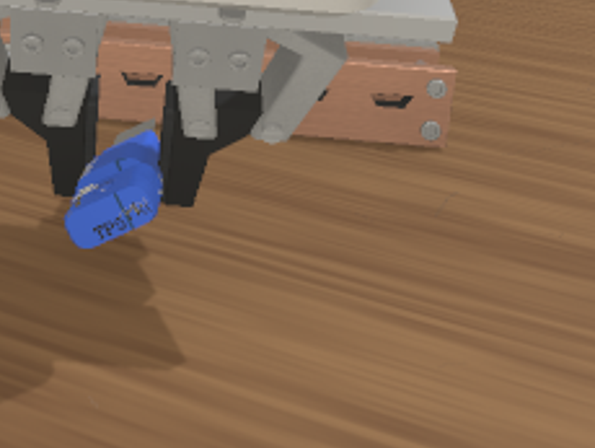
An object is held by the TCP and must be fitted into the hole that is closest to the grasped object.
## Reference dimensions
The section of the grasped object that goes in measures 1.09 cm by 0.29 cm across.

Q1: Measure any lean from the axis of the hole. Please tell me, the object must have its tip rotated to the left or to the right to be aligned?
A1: To the left.

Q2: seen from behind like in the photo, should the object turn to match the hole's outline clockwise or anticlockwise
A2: clockwise

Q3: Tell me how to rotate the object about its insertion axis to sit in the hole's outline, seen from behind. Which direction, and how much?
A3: Clockwise, 31.8 degrees

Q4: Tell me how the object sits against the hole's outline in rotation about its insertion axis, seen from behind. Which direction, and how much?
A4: Counterclockwise, 31.8 degrees

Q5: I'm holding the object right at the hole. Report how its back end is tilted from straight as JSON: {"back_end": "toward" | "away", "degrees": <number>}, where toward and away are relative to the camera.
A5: {"back_end": "toward", "degrees": 4.2}

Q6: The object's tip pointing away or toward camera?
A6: away

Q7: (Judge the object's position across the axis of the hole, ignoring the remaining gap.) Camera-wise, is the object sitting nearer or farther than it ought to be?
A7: nearer

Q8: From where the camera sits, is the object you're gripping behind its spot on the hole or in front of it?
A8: In front
